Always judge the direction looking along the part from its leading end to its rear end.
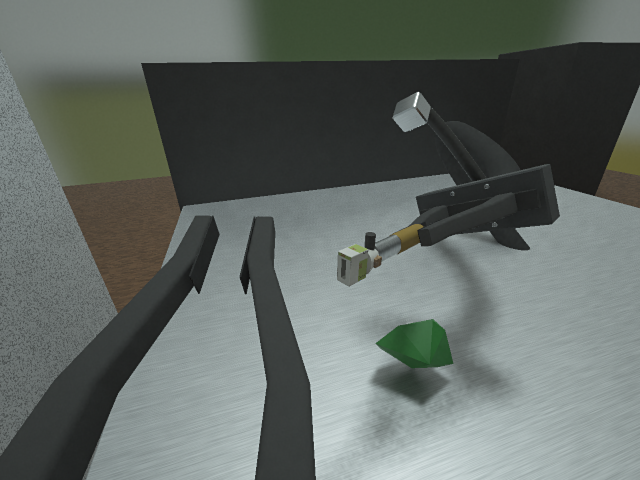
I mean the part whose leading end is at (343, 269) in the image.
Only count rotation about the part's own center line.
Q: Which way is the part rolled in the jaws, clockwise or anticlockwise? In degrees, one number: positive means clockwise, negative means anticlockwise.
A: 24.2
